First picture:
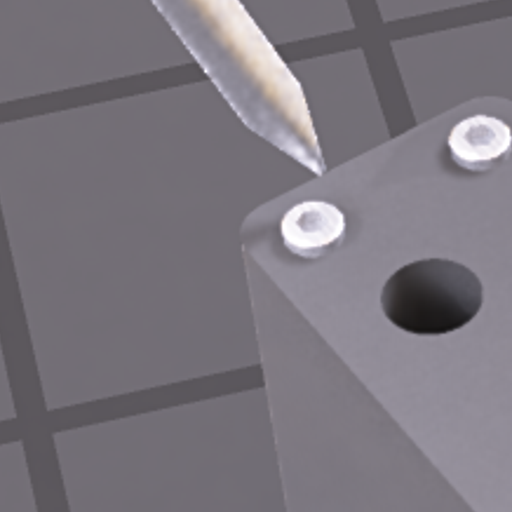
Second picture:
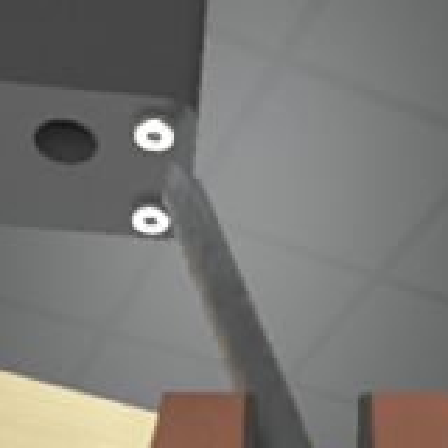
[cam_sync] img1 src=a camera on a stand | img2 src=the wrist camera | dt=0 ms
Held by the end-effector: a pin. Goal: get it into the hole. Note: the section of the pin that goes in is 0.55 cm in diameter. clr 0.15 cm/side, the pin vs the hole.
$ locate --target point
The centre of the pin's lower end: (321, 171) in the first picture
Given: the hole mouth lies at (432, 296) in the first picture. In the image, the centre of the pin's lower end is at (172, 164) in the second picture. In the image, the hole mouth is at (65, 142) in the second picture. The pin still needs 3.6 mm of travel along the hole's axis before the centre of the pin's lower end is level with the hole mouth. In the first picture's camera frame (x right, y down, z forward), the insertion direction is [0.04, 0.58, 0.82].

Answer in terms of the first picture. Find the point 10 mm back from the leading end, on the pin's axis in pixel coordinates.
(262, 90)
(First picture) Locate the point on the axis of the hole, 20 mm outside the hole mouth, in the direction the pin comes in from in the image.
(412, 120)
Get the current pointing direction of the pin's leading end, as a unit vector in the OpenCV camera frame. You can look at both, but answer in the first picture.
[0.43, 0.53, 0.73]
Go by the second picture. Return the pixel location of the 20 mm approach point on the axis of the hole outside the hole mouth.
(46, 256)
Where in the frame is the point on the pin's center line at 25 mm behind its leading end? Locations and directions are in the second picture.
(211, 263)
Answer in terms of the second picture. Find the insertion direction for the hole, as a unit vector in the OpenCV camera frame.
[0.01, -0.80, 0.60]
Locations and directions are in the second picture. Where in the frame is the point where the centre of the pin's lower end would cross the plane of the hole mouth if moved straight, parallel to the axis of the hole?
(174, 145)
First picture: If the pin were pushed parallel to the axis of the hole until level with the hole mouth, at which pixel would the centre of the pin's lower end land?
(325, 201)
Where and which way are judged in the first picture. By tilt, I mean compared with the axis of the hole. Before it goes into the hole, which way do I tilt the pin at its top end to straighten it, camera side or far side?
Camera side
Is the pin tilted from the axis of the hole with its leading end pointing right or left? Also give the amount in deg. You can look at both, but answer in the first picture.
23° right
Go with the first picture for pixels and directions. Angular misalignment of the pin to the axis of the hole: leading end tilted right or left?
right
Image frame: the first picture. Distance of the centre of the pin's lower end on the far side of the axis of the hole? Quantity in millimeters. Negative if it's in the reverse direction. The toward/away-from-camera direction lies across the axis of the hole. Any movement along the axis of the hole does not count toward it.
12.2
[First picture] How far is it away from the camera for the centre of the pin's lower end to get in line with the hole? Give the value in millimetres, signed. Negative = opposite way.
-12.2
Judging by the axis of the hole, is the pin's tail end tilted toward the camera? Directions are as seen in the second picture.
yes
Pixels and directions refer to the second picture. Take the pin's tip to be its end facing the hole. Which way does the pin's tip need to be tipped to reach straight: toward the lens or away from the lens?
Toward the lens, by 20°.
